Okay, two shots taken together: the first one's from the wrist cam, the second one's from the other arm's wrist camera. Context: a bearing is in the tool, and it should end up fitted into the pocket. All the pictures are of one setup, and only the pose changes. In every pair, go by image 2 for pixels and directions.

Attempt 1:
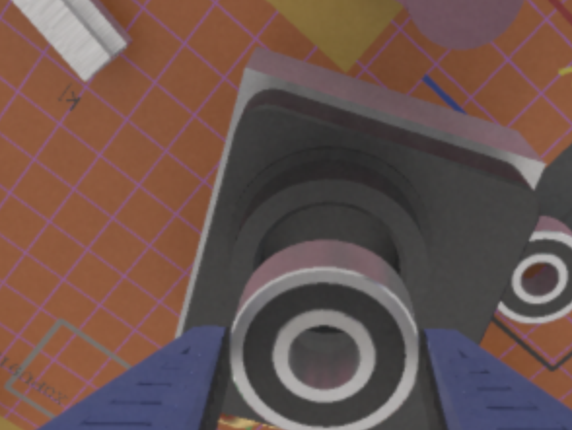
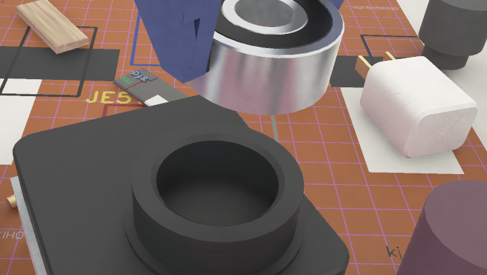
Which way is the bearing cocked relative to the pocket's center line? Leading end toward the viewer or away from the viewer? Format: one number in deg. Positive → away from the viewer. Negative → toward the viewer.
2
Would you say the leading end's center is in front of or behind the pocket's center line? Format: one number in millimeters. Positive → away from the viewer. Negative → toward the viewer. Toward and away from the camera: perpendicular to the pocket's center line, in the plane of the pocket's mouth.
-3
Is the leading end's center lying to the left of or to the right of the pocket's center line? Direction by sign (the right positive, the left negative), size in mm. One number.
5
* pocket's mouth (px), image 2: (217, 175)

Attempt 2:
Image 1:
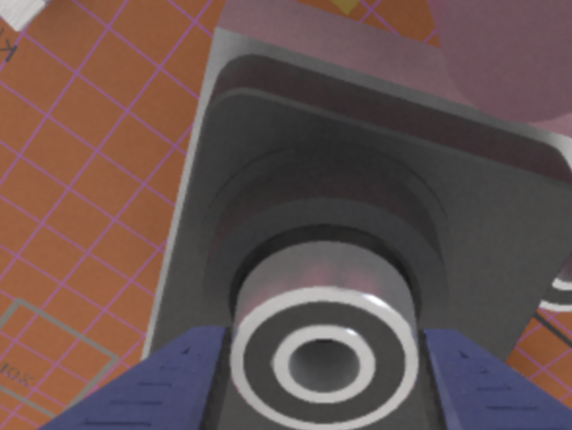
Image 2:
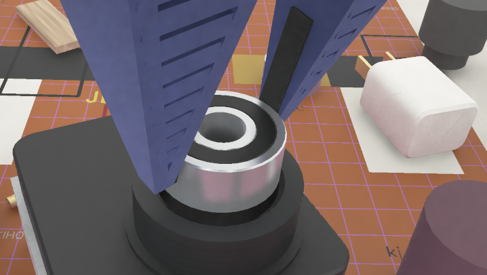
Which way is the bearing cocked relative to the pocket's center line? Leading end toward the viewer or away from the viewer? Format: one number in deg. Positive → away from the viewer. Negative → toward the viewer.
0
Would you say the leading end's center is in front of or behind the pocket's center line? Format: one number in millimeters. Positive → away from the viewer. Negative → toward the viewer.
0
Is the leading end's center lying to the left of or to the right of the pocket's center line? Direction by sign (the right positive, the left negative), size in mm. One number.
0
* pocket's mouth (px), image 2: (217, 175)

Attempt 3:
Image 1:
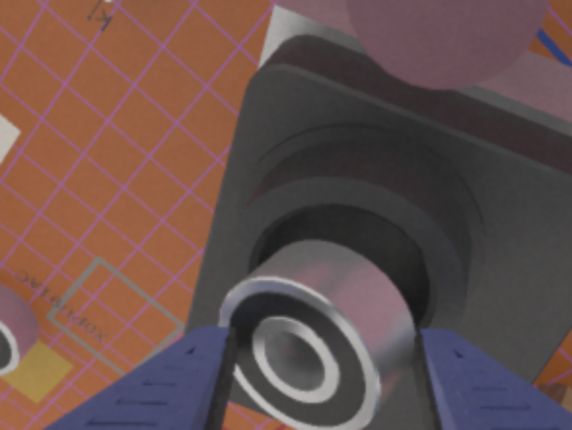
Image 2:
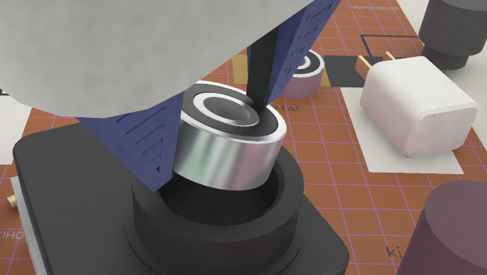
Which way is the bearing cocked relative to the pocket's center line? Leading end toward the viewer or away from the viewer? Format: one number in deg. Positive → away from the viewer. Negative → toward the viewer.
-13
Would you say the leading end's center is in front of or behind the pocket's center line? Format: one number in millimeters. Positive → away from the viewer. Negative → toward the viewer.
1
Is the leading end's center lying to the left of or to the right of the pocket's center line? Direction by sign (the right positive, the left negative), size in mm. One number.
-2
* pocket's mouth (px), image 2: (217, 175)

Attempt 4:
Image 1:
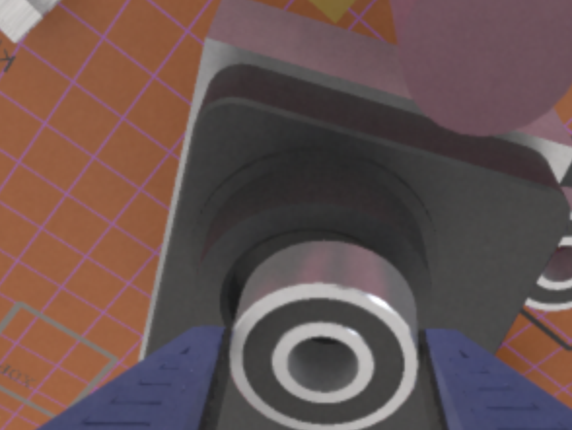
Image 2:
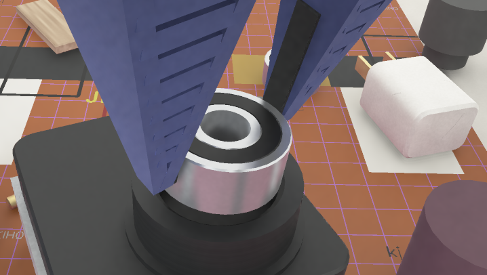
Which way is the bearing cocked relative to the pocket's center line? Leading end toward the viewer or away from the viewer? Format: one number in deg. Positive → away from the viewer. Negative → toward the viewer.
-1
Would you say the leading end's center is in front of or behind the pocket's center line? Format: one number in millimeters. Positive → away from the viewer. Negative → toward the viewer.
-3
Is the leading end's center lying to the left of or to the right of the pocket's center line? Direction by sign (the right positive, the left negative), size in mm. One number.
0
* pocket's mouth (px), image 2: (217, 175)

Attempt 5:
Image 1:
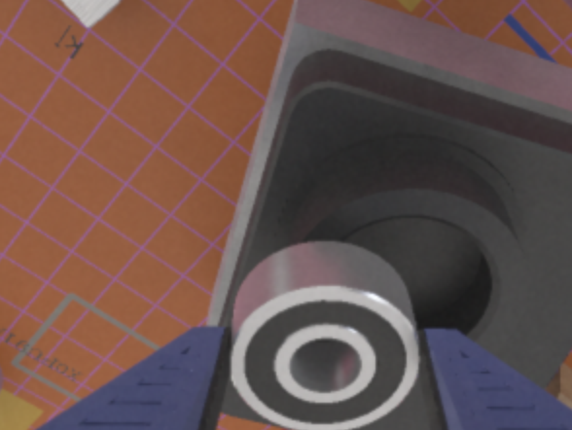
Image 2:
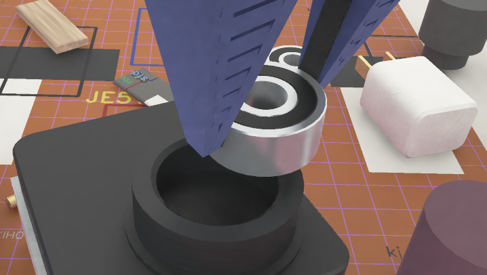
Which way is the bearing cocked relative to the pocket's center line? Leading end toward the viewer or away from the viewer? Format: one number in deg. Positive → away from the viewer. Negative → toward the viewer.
2
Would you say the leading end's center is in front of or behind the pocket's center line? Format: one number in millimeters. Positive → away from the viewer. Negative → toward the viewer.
9
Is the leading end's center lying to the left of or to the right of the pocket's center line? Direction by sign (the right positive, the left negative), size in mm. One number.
8
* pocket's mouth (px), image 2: (217, 175)
